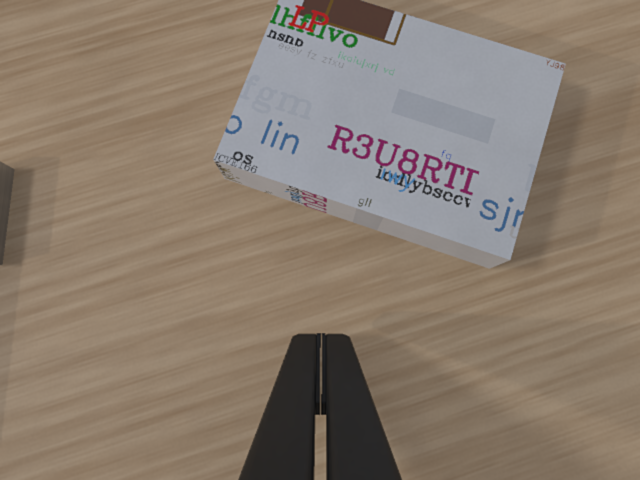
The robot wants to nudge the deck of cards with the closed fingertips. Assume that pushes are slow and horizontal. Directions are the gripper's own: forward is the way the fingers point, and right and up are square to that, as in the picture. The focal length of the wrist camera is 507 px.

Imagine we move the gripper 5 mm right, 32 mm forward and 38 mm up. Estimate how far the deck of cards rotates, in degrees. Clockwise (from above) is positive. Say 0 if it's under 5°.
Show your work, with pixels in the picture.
The push goes from [321, 338] to [339, 165].
In the picture, it goes mostly up.
The center of mass is at [388, 123]. Projected to the push's height, it's at [390, 118].
The push's line passes left of the center of mass.
Pushing up, left of the center of mass, turns it clockwise.
Answer: 6
